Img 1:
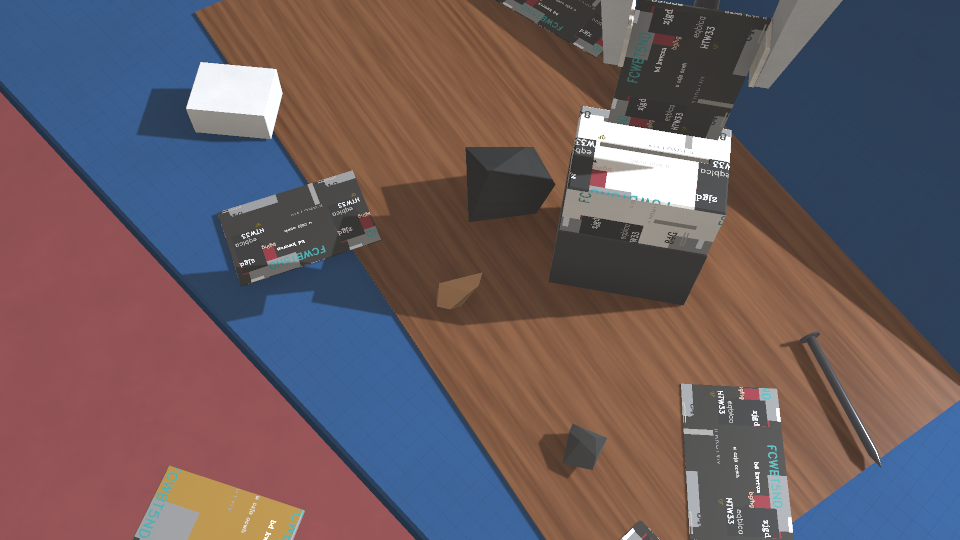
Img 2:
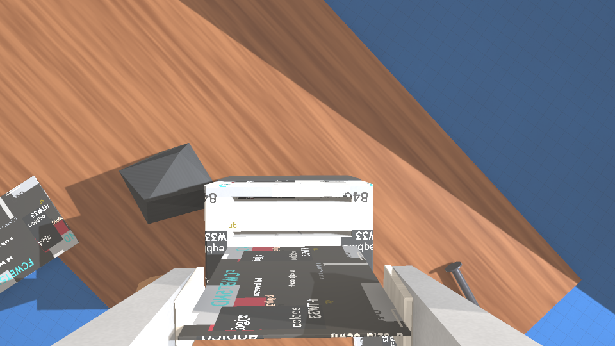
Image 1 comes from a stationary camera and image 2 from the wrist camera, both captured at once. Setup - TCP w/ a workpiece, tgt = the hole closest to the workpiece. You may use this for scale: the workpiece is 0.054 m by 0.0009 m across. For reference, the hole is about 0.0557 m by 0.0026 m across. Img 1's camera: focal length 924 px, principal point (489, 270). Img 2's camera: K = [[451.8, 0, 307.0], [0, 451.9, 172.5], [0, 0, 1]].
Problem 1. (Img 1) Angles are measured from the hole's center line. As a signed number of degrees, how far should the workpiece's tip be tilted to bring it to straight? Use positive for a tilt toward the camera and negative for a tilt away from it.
+2°

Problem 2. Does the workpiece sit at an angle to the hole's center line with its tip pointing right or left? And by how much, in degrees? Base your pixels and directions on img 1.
Left, 1°

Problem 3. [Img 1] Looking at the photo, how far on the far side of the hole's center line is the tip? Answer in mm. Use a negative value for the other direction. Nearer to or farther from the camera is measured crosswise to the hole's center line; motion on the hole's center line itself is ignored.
-2

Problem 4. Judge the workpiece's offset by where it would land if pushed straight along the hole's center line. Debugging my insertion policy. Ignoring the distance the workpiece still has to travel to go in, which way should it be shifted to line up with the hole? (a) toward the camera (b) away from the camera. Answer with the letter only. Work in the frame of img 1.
b
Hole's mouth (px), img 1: (654, 152)
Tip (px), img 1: (662, 130)
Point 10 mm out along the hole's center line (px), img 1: (658, 140)
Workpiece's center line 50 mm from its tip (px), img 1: (685, 65)
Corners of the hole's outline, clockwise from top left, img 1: (600, 141), (709, 159), (708, 163), (599, 145)
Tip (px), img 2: (292, 247)
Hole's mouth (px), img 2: (292, 233)
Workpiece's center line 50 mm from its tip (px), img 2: (293, 285)
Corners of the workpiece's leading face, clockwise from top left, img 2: (231, 246), (353, 245), (353, 247), (231, 249)
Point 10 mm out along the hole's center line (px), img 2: (292, 237)
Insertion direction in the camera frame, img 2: [-0.04, -0.03, 1.00]
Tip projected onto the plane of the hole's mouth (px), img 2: (292, 238)
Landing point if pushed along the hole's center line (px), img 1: (654, 155)

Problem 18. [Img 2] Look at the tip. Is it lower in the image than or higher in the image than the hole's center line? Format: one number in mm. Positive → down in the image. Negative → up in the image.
+2
